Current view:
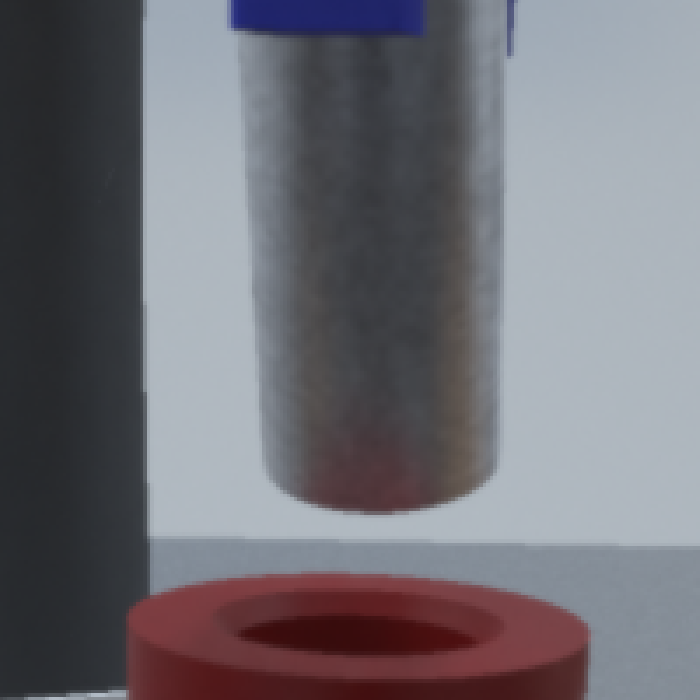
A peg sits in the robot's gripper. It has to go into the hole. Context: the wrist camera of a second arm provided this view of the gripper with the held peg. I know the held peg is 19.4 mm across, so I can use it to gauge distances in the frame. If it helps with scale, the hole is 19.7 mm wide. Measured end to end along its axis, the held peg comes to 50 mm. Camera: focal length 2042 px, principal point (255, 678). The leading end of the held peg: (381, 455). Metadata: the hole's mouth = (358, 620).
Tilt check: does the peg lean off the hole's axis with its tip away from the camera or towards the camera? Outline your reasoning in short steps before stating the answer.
If it were straight, the peg would be seen about 82° from end-on
It's seen about 62° from end-on
Its rear end leans 82 - 62 = 20° towards the camera, so its tip points away from the camera
Answer: away

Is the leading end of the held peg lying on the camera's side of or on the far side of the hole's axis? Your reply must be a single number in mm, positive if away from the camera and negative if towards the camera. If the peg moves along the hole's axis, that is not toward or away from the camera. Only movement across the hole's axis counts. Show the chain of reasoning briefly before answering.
Tip at (381, 455), hole at (358, 620)
Gap along the axis ≈ 12.3 mm
Pushed straight in, it lands at (376, 602)
Its miss has a component of 18.0 px away from the camera
Scale that way ≈ 2.73 px/mm
Offset = 18.0 / 2.73 = 6.6 mm
Answer: 6.6

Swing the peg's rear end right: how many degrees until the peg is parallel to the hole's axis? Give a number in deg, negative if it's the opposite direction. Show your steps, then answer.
Tip at (381, 455)
30 mm back along its center line: (373, 90)
If it were straight, that would be at (396, 70)
The difference has a component of 22.5 px left
At about 13.29 px/mm, that's 22.5 / 13.29 = 1.7 mm
Its rear end leans asin(1.7 / 30) = 3° that way, so its tip points right
Answer: 3

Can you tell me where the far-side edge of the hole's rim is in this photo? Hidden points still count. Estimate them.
(359, 593)

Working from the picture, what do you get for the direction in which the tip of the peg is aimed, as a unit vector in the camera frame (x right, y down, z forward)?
[0.06, 0.83, 0.56]

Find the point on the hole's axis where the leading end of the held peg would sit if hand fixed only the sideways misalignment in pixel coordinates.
(363, 467)
